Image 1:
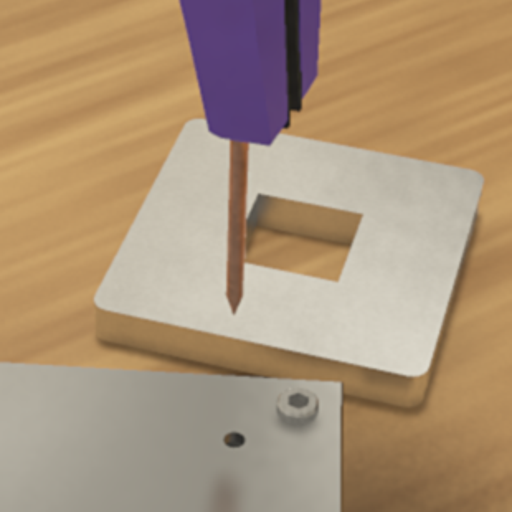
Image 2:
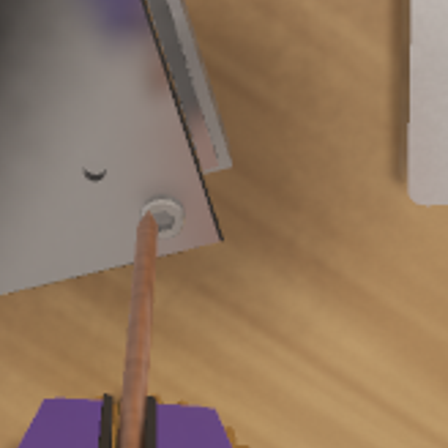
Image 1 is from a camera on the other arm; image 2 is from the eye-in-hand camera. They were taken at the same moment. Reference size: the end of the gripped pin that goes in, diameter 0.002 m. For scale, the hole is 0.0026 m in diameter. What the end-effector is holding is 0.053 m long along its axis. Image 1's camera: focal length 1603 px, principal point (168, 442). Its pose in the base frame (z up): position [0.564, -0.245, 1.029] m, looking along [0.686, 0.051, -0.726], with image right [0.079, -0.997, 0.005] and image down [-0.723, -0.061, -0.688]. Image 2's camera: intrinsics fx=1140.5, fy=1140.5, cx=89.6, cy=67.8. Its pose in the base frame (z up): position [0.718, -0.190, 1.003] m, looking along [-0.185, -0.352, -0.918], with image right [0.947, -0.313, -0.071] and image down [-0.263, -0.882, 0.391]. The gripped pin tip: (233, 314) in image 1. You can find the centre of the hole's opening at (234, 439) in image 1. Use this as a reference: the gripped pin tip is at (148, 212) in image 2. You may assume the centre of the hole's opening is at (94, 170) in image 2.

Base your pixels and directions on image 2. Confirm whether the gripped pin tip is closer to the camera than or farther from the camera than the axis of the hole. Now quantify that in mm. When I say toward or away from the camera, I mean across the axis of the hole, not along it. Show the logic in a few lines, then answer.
Image 2: tip at (148, 212), hole at (94, 170)
Image 1: tip at (233, 314), hole at (234, 439)
Let g be the gap along the axis, d the offset away from image 2's camera, and s the offset to the right in image 2
s ≈ 5.9 mm
In image 2 it looks 3.2 mm out along the axis: 0.48 g + 0.88 d - 0.04 s = 3.2
In image 1 it looks 14.2 mm out along the axis: 0.69 g - 0.29 d + 0.66 s = 14.2
Solving: g = 13.5 mm, d = -3.5 mm
=> closer, 3.5 mm
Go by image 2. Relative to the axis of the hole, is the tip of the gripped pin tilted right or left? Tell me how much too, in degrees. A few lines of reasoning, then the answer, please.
Tip at (148, 212)
30 mm back along its center line: (132, 419)
If it were straight, that would be at (139, 422)
The difference has a component of 6.8 px left
At about 13.85 px/mm, that's 6.8 / 13.85 = 0.5 mm
Its rear end leans asin(0.5 / 30) = 1° that way, so its tip points right
=> right, 1°
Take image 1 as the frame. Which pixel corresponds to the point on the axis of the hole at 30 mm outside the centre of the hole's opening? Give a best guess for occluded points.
(244, 238)
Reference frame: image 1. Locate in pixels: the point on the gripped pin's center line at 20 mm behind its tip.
(238, 172)
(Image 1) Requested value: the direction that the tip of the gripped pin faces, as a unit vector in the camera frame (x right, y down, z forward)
[0.01, 0.68, 0.73]
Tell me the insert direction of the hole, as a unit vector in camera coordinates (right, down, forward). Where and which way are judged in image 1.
[0.00, 0.69, 0.73]
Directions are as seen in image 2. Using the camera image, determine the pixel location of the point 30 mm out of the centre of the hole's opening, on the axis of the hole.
(70, 338)
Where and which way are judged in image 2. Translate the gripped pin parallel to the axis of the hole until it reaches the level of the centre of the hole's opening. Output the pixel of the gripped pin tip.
(151, 148)
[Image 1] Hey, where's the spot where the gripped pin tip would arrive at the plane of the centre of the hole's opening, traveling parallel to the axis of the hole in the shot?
(230, 398)
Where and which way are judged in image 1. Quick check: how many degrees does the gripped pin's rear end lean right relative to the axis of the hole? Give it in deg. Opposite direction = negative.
-1
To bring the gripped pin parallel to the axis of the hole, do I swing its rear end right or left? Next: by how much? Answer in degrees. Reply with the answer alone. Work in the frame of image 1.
right, 1°
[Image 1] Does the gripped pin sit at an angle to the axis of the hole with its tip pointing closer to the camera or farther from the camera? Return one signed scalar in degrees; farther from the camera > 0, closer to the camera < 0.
1
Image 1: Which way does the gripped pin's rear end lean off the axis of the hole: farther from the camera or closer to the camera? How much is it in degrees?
closer, 1°
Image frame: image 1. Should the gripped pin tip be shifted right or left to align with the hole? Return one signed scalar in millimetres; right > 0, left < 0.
0.7
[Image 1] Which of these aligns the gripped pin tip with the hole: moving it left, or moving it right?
right
